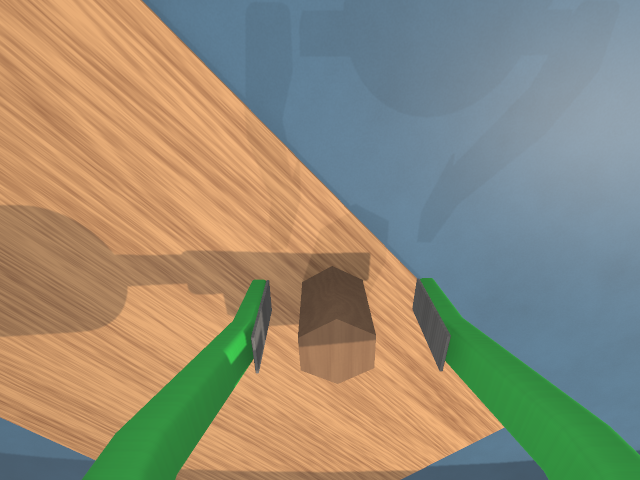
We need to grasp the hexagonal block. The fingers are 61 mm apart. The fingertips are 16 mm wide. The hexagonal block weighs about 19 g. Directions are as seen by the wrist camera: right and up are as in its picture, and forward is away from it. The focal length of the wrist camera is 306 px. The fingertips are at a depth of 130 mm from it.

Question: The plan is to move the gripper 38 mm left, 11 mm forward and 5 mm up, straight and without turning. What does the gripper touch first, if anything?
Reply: The hexagonal block

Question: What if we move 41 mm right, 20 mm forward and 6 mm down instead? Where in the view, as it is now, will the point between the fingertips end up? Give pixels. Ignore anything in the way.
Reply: (423, 300)

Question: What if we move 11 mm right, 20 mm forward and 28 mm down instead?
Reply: (362, 344)

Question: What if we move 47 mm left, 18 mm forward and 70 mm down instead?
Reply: (241, 433)

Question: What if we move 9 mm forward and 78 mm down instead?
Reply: (341, 463)

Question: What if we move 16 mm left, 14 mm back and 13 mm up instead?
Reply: (304, 267)

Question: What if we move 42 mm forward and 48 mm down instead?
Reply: (337, 366)
